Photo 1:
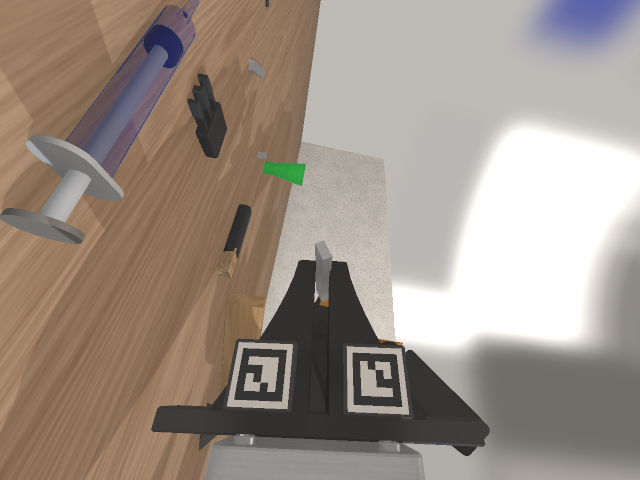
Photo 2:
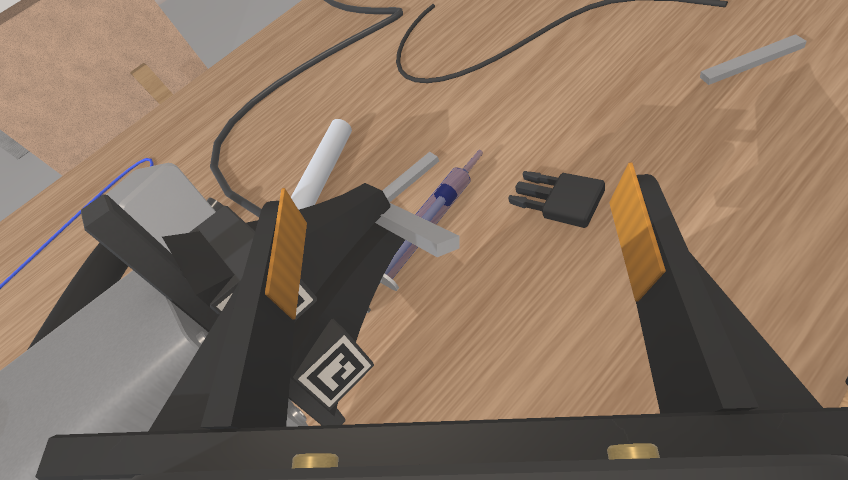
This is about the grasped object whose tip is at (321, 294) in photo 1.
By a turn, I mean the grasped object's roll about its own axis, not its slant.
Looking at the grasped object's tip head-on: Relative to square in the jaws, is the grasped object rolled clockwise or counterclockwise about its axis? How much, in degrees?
clockwise, 25 deg
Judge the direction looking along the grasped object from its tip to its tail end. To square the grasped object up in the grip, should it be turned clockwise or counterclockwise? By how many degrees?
counterclockwise, 25 deg
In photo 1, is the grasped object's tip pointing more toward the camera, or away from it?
away
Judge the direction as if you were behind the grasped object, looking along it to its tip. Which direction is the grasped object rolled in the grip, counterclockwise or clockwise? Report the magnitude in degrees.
counterclockwise, 25 deg
